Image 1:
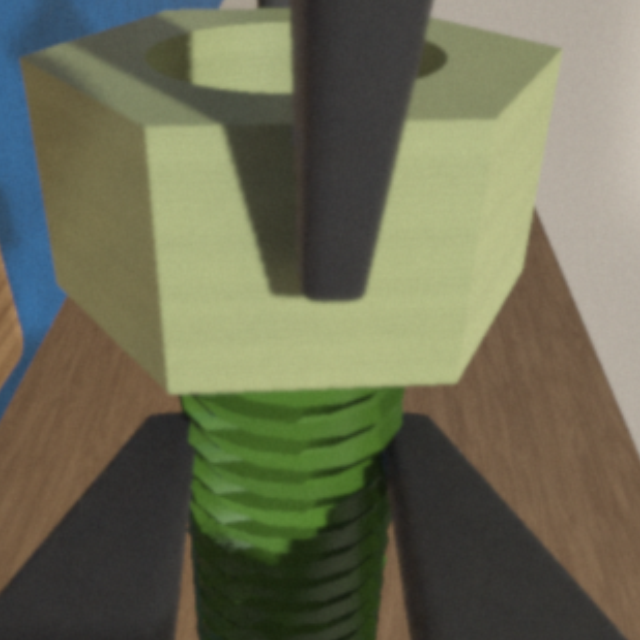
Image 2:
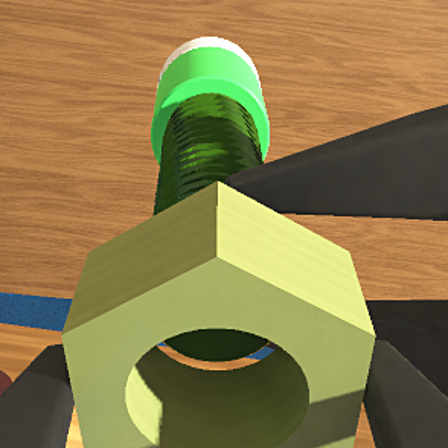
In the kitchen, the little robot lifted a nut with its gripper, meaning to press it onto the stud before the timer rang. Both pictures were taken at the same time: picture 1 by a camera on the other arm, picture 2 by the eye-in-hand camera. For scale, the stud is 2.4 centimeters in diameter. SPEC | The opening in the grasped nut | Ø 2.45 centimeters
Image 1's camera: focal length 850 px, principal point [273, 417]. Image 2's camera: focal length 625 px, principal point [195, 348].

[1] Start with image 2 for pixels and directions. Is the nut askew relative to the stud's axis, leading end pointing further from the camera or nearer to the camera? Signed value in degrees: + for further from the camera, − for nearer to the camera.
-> 0
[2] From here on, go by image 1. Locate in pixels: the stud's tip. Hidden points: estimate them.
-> [291, 286]
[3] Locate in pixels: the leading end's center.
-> [292, 279]
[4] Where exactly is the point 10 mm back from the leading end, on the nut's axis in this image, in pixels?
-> [294, 177]
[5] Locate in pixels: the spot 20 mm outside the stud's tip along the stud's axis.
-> [294, 68]
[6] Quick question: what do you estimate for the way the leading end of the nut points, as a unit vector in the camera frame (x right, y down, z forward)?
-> [0.00, 0.81, 0.58]
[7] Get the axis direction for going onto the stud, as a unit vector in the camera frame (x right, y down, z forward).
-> [0.00, 0.80, 0.60]
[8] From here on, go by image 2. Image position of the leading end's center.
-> [217, 312]
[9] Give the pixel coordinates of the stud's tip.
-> [217, 310]
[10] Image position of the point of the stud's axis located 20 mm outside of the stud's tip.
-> [220, 396]
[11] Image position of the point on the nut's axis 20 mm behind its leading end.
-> [216, 399]
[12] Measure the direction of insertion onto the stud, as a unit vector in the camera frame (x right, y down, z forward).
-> [0.00, -0.63, 0.78]
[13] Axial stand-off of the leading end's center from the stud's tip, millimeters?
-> 0.7 mm
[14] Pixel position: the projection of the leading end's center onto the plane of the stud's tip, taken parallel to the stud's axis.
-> [217, 309]
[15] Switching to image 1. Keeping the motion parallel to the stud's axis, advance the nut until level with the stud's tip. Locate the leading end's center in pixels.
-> [292, 286]
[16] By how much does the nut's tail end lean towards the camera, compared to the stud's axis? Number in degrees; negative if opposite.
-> -2
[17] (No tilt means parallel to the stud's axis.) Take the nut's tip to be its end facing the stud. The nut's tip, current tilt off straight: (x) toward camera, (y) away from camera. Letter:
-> x
